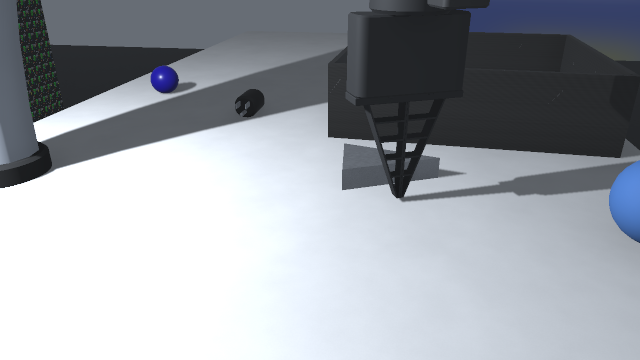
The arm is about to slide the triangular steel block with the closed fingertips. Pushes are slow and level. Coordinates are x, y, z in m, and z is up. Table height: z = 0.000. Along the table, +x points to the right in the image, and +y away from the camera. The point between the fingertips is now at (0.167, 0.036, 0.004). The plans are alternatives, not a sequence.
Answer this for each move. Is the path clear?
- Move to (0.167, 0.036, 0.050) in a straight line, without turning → Yes.
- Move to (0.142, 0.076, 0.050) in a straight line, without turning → Yes.
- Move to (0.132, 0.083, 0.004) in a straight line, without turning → No.
